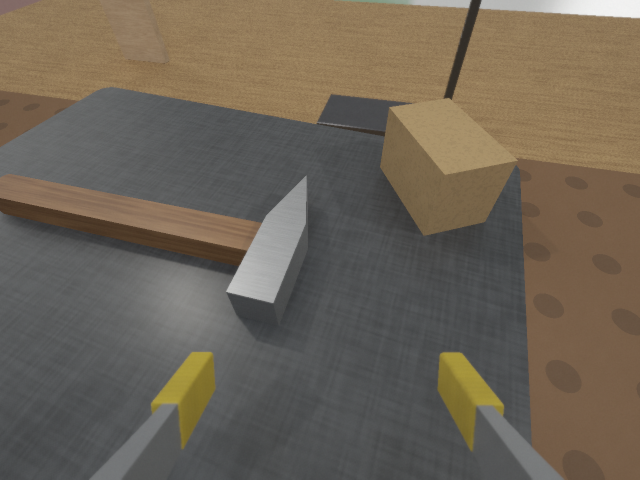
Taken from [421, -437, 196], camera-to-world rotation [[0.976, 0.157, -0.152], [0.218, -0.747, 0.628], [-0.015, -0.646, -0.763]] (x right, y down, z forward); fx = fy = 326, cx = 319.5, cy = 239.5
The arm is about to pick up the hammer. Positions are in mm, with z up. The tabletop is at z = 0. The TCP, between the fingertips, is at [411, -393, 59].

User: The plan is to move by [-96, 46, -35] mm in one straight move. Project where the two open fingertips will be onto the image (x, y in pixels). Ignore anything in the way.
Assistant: [118, 283] and [264, 283]

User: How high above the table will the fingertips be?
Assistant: 24 mm

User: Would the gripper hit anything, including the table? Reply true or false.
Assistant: true
